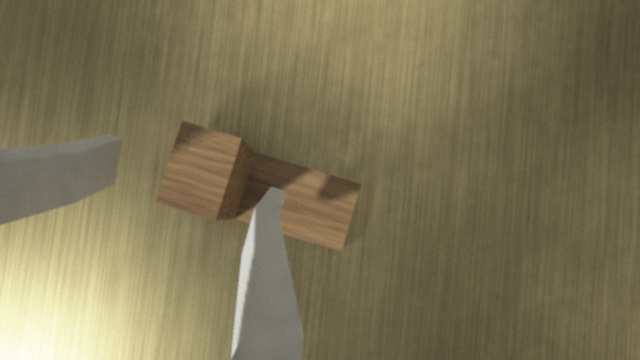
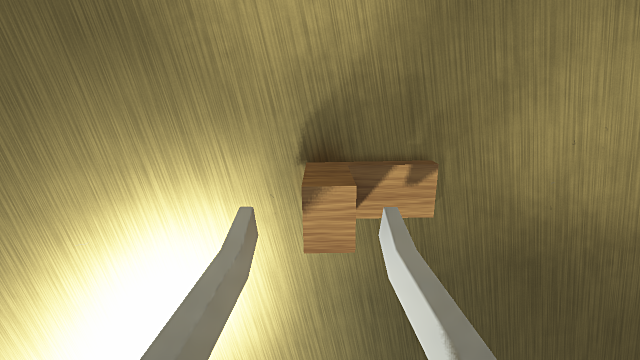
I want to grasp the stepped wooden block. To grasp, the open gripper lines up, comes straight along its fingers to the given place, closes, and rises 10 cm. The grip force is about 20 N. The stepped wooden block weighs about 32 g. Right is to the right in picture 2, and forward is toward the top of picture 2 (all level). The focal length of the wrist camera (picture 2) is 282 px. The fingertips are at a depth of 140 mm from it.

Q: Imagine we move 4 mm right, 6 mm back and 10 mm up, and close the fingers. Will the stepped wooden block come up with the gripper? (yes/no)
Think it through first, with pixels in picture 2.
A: Open fingertips: (261, 243) and (394, 243)
Their height above the table: 45 mm
Way in: clear.
The fingers overlap it by 4 mm from their tips.
Width at the pads: 23 mm
Once gripped, the pads press on it head-on.
Weight: about 32 g
Center of mass: (348, 197)
The pads can hold that.
Answer: yes
